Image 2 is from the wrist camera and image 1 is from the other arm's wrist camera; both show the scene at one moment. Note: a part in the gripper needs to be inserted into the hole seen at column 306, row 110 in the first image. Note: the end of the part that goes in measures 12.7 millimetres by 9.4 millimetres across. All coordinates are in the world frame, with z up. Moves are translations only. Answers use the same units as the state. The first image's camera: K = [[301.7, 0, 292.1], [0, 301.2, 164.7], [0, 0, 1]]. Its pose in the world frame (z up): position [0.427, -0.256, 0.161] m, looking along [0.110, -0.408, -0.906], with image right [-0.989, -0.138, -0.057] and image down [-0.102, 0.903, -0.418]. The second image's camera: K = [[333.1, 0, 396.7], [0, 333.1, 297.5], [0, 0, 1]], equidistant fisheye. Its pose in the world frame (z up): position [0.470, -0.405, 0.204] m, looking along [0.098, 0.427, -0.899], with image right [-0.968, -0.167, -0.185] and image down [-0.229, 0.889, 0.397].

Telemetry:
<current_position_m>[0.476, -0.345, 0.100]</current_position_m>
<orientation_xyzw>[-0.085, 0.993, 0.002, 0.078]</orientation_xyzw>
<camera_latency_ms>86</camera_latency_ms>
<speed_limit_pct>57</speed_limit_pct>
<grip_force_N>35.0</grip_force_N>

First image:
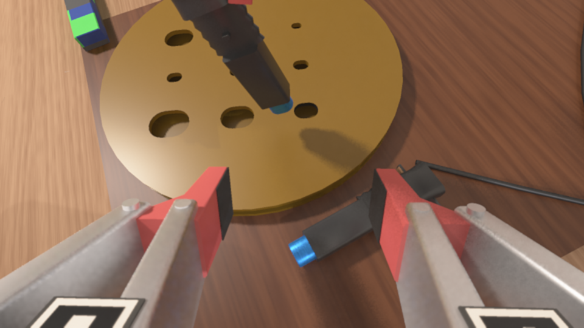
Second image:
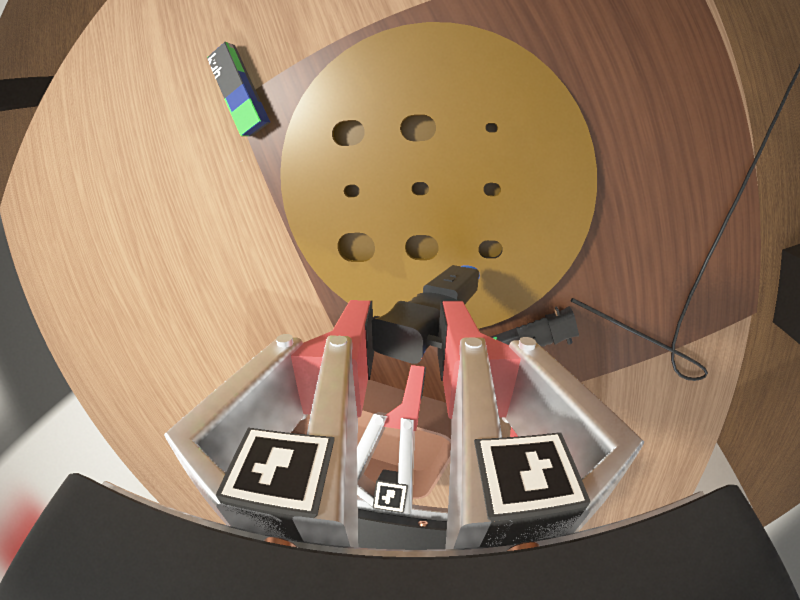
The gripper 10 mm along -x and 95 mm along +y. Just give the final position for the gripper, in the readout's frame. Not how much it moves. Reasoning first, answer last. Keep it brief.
Now at [0.476, -0.345, 0.100]
Move by [-0.010, 0.095, 0.000]
x: 0.476 - 0.010 = 0.466
y: -0.345 + 0.095 = -0.250
z: 0.100 + 0.000 = 0.100
Answer: [0.466, -0.250, 0.100]
